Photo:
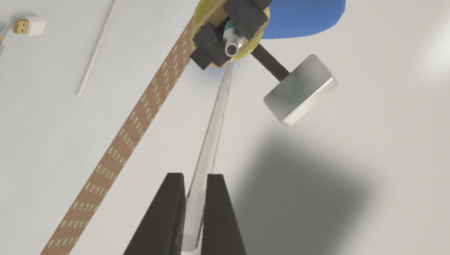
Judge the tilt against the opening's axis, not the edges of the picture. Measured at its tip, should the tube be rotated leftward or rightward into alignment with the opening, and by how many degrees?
Leftward, 2.0°
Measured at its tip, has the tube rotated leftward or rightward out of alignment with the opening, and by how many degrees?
Rightward, 2.0°
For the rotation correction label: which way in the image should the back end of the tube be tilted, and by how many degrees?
Right, 2.0°
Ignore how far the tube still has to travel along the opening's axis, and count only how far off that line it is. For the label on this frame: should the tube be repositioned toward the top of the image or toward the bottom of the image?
Top
